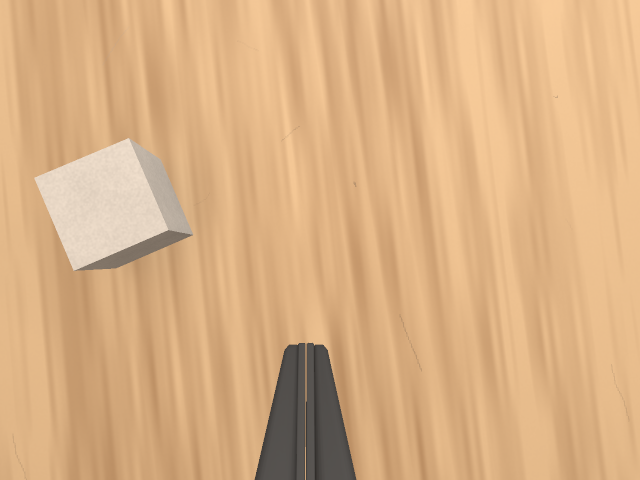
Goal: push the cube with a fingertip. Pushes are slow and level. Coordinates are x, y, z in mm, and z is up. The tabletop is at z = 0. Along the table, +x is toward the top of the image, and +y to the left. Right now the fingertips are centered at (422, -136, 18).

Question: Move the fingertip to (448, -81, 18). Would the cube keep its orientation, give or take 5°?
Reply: No.

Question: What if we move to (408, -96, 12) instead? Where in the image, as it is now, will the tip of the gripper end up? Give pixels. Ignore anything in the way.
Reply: (162, 399)

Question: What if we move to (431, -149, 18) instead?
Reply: (354, 317)

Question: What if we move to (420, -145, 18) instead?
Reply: (340, 360)

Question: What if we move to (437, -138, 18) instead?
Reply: (314, 294)

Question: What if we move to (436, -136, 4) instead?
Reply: (306, 294)
